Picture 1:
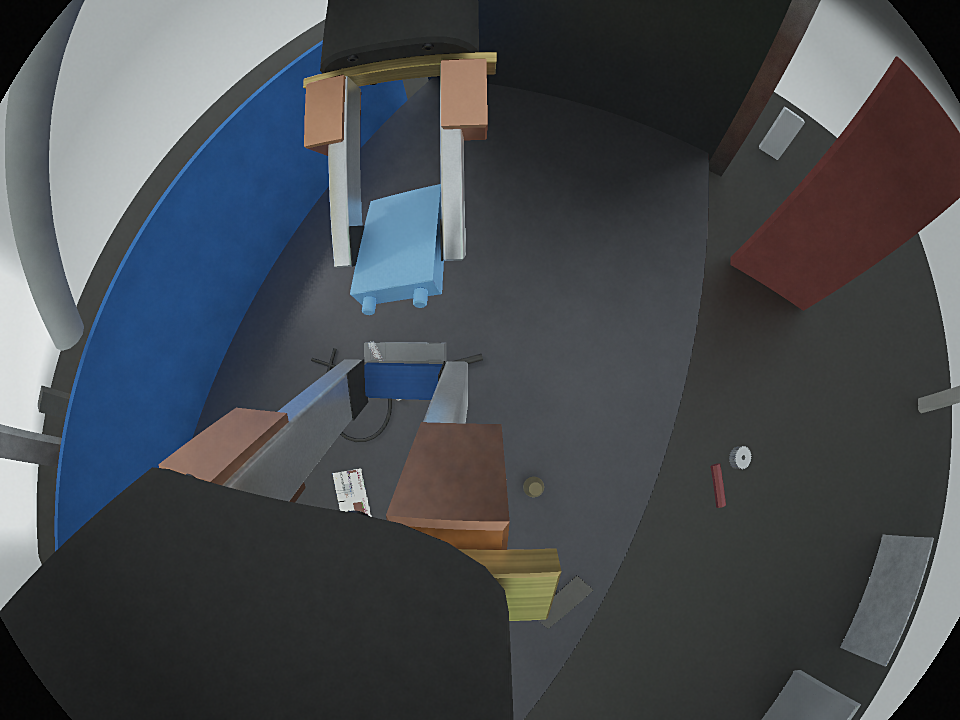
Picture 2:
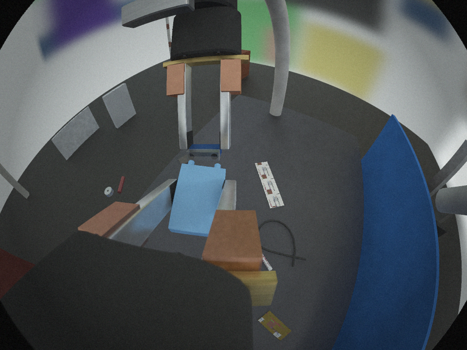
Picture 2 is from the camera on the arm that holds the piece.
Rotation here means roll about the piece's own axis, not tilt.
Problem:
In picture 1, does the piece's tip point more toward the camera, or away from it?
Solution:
toward

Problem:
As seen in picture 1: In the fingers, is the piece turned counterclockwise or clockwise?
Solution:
counterclockwise

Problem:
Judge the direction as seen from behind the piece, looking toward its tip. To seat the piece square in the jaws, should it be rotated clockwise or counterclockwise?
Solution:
counterclockwise

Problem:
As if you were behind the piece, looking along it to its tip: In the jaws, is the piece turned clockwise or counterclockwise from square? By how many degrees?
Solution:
clockwise, 12°

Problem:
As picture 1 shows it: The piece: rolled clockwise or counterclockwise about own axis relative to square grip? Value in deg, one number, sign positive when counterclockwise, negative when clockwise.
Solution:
12
